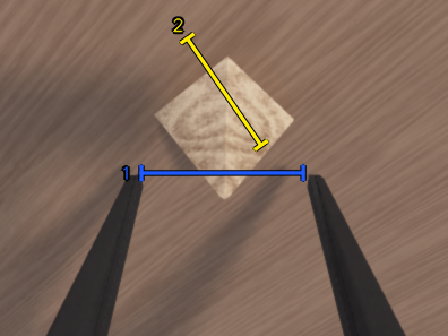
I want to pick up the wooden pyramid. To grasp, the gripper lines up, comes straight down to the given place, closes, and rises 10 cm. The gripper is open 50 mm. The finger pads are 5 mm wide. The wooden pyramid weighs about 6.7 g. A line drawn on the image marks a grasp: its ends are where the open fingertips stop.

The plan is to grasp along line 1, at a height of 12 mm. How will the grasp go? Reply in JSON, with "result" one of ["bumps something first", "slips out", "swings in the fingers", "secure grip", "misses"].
{"result": "slips out"}
